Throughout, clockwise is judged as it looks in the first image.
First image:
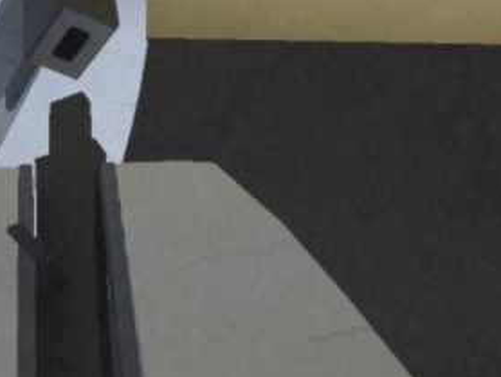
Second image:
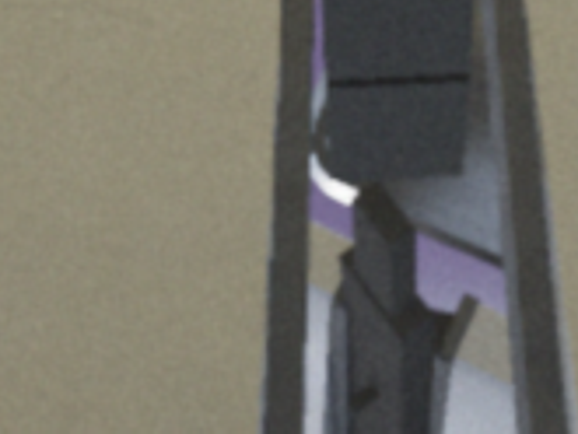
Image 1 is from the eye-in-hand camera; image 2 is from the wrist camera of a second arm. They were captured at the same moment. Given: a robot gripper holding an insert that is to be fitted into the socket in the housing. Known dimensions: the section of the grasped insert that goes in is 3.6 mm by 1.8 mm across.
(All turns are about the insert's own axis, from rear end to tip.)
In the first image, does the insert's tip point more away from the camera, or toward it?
Away
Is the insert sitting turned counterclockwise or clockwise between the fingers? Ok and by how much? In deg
28 degrees counterclockwise
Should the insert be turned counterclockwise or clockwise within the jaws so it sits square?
Clockwise
